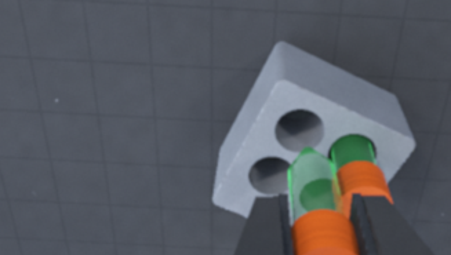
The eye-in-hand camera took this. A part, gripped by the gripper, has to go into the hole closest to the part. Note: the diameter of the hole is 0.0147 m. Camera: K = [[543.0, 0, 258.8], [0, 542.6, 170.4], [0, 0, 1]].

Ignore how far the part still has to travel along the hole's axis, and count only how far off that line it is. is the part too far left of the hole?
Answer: no
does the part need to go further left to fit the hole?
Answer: yes
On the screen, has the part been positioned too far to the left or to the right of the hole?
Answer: It has been positioned too far to the right.
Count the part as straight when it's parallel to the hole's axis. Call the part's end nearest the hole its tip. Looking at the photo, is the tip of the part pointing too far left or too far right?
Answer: It's pointing too far left.
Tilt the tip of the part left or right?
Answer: Right
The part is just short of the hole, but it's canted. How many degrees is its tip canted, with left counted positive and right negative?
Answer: +2°
